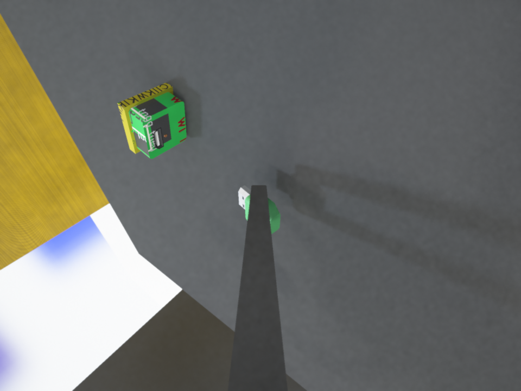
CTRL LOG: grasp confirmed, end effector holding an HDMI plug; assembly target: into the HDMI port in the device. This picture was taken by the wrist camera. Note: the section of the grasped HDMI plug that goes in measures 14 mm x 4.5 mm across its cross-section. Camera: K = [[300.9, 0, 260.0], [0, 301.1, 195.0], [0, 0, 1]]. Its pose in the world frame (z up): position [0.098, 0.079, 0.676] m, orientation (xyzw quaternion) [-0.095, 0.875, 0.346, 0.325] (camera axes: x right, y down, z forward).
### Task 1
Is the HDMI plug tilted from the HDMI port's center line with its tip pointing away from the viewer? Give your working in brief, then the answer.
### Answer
Tip at (241, 196)
20 mm back along its center line: (265, 216)
If it were straight, that would be at (269, 217)
The difference has a component of 2.5 px toward the viewer
At about 0.5 px/mm, that's 2.5 / 0.5 = 5.0 mm
Its tail end leans asin(5.0 / 20) = 14° that way, so its tip points away from the viewer
So: Yes

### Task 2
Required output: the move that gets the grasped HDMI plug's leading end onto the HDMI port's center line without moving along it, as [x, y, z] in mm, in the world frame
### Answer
[-0.1, -0.4, 4.1]

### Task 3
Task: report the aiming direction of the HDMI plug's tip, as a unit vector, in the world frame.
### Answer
[0.98, -0.06, -0.17]

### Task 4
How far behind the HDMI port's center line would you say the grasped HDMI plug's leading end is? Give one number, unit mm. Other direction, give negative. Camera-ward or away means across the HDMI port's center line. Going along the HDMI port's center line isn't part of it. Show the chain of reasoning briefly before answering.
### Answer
Tip at (241, 196), HDMI port at (158, 139)
Gap along the axis ≈ 66.0 mm
Pushed straight in, it lands at (163, 136)
Its miss has a component of 2.8 px away from the viewer
Scale that way ≈ 1.09 px/mm
Offset = 2.8 / 1.09 = 2.6 mm
So: 2.6

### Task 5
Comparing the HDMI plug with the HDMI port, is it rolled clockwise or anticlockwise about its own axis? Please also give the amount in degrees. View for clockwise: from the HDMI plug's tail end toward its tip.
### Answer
0 degrees
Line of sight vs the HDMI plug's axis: 54 degrees
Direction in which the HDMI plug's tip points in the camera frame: [-0.66, -0.52, 0.55]
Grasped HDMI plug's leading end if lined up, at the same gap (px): (236, 199)
